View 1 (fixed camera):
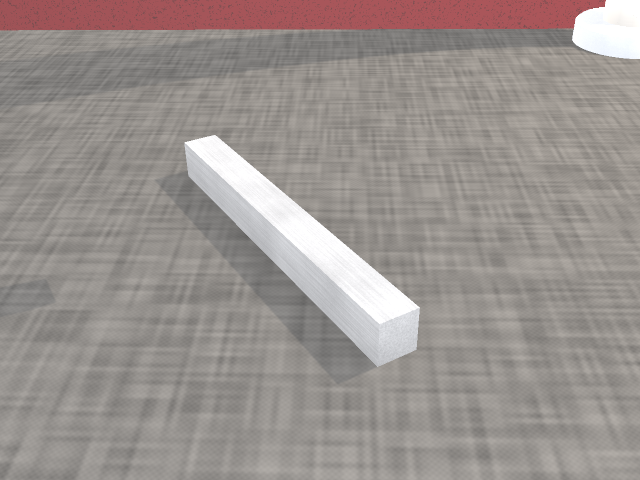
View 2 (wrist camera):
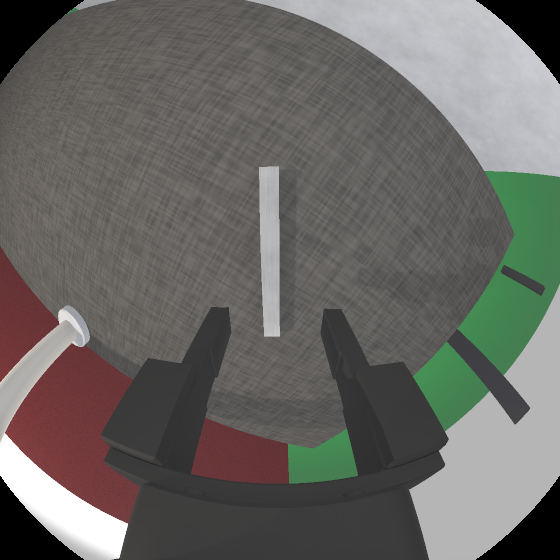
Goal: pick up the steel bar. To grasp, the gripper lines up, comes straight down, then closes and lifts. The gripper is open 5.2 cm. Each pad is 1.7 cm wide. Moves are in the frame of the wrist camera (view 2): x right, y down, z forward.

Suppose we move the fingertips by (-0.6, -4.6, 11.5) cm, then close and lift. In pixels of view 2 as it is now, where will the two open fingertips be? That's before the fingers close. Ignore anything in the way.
(248, 258) and (296, 259)

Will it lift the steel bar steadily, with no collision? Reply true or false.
true

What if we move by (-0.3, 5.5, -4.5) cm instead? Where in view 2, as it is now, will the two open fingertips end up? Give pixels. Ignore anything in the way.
(211, 449) and (324, 452)

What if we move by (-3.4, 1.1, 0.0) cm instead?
(177, 335) and (261, 340)

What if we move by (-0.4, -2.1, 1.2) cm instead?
(228, 283) and (312, 284)

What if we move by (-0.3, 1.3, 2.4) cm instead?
(235, 331) and (310, 332)

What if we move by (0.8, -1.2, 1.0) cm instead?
(246, 297) and (331, 298)

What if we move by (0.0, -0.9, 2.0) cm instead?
(236, 300) and (316, 301)

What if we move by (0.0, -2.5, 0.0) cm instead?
(229, 275) and (322, 277)
